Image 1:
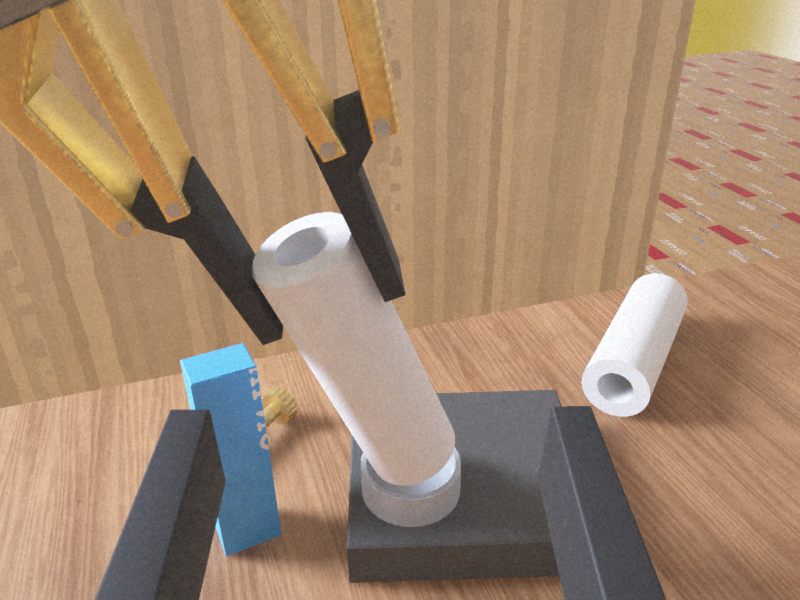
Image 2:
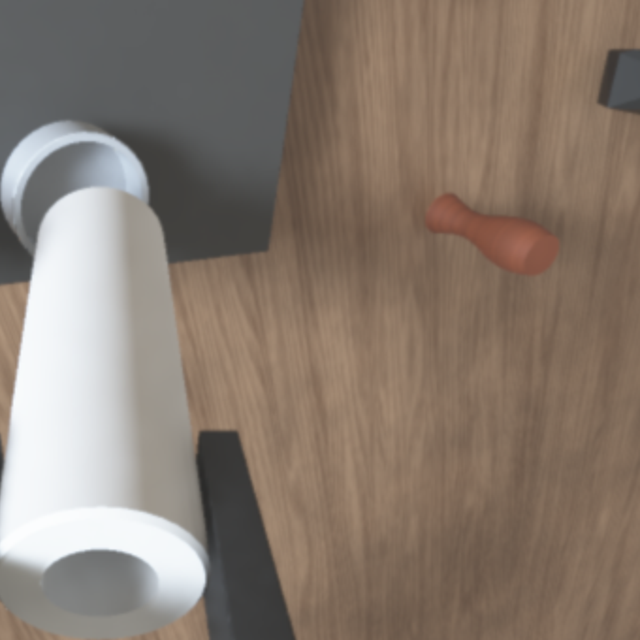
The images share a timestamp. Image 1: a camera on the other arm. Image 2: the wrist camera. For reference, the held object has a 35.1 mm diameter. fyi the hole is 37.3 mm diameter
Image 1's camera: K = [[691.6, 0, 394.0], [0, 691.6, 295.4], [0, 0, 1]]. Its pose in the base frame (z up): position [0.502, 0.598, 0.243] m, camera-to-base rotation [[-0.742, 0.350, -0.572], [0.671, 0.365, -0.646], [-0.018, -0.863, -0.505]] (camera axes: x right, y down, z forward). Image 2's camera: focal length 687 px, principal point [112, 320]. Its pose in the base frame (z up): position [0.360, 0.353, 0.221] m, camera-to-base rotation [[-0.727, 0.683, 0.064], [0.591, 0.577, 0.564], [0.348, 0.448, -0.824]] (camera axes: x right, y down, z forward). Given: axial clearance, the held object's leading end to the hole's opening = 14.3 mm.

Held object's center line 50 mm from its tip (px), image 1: [367, 364]
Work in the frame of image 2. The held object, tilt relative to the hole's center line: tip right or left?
Right
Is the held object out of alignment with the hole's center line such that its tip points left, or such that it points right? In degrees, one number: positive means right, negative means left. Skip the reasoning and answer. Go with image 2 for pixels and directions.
+19
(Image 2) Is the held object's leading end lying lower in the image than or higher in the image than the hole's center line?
Lower
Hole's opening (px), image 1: [410, 461]
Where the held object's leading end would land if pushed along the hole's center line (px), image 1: [412, 473]
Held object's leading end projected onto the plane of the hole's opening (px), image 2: [84, 227]
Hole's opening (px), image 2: [83, 205]
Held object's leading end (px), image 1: [412, 447]
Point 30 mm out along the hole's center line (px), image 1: [410, 405]
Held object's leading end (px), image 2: [100, 244]
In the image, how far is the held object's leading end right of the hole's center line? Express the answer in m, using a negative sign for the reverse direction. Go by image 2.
0.000
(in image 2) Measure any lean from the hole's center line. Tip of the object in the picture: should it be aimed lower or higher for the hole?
lower
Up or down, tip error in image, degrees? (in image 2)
Up 8°
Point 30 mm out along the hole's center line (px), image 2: [119, 241]
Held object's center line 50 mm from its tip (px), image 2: [100, 359]
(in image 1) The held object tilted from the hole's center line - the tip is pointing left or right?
Right
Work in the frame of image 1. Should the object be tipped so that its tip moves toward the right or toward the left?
Its tip should move toward the left.
